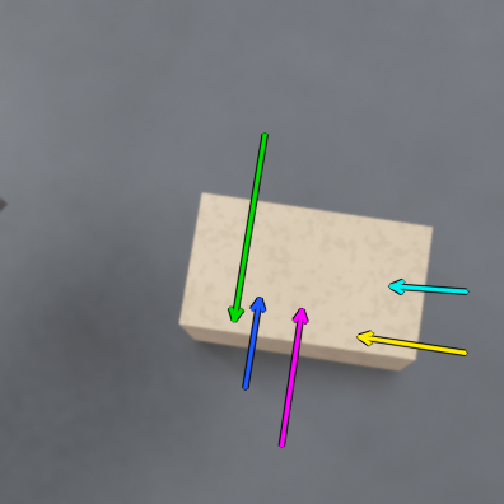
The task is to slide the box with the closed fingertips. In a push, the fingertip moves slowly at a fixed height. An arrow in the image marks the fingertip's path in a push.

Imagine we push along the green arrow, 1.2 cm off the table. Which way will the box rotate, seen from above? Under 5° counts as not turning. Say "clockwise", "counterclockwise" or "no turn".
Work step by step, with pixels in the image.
The push goes from (264, 134) to (234, 319).
In the image, it goes mostly down.
The center of mass is at (306, 286). Projected to the push's height, it's at (305, 292).
The push's line passes left of the center of mass.
Pushing down, left of the center of mass, turns it counterclockwise.
Answer: counterclockwise
